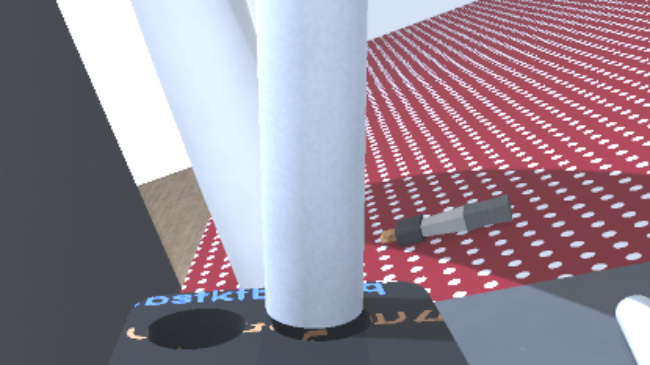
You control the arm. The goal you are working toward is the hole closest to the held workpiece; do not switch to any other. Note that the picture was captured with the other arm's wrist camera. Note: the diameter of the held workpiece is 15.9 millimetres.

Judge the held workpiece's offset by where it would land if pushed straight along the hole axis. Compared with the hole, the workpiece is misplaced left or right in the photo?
Left

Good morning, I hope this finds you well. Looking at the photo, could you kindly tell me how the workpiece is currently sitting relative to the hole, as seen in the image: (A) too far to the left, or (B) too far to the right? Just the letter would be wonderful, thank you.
A

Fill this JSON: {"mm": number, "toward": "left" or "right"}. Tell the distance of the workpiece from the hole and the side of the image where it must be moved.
{"mm": 1, "toward": "right"}

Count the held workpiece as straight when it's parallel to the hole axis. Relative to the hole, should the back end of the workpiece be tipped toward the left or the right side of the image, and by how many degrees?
Toward the left side, 2 degrees

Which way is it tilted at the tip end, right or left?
left

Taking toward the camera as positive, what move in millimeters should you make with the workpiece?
2 mm

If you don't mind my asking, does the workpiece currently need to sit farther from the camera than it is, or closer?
closer

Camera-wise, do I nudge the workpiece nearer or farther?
nearer

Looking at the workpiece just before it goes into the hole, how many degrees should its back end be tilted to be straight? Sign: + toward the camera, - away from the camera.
-3°

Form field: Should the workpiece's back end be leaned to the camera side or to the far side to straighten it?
The back end should be leaned 3° to the far side.

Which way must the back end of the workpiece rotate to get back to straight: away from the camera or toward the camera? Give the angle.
Away from the camera, 3°
